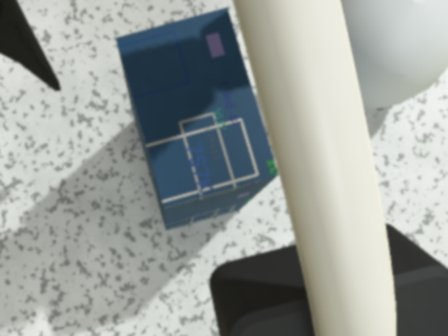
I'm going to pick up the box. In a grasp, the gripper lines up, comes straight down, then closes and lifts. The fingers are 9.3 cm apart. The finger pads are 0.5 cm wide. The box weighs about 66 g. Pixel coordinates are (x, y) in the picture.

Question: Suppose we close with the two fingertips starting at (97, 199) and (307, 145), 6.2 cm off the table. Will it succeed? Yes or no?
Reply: Yes
